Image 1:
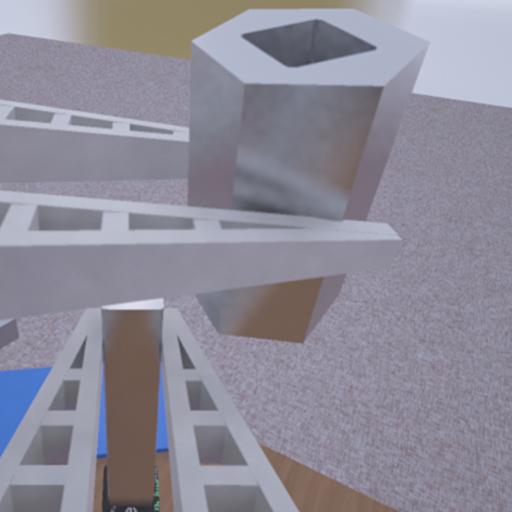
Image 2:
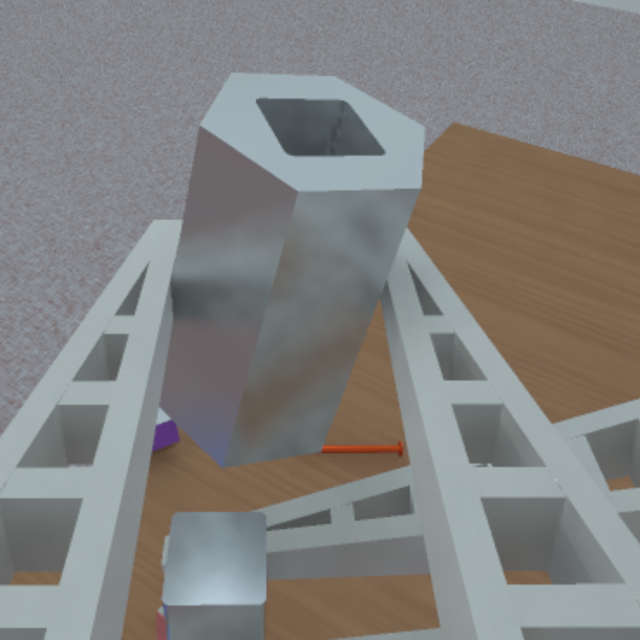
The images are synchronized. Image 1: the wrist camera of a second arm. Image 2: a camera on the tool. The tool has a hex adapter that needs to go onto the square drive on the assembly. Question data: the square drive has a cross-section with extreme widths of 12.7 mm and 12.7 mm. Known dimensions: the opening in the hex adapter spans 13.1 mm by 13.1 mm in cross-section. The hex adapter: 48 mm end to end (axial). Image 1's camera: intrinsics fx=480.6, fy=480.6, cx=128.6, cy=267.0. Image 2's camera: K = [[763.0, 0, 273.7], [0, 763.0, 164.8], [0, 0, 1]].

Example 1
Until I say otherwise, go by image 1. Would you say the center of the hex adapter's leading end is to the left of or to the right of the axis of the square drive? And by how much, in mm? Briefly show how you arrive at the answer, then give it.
Leading end at [260, 287], square drive at [132, 290]
Gap along the axis ≈ 3.0 mm
Pushed straight on, it lands at [257, 300]
Its miss has a component of 125.7 px right
Scale that way ≈ 4.83 px/mm
Offset = 125.7 / 4.83 = 26.0 mm
So: Right, 26.0 mm
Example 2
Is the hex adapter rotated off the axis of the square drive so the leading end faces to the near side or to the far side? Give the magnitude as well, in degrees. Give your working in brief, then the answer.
If it were straight, the hex adapter would be seen about 56° from end-on
It's seen about 44° from end-on
Its tail end leans 56 - 44 = 12° to the near side, so its leading end points to the far side
So: Far side, 12°
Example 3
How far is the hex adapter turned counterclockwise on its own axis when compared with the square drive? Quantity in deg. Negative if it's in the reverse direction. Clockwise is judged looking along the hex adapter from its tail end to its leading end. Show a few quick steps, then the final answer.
Across its leading end, its midline runs from [200, 306] to [316, 270]
Matched to the square drive, that would run from [195, 291] to [325, 284]
So it's rolled about 19° counterclockwise
So: 19
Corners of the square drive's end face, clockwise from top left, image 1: [103, 273], [160, 274], [164, 309], [100, 309]
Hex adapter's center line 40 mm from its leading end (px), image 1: [294, 99]
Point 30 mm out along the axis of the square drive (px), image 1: [133, 153]
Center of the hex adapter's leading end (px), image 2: [246, 388]
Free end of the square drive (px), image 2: [216, 555]
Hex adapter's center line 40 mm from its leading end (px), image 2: [304, 179]
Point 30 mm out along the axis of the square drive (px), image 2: [207, 383]
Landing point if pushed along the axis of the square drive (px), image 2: [246, 402]
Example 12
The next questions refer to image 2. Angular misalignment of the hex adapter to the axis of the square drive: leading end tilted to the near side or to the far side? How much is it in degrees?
Far side, 5°
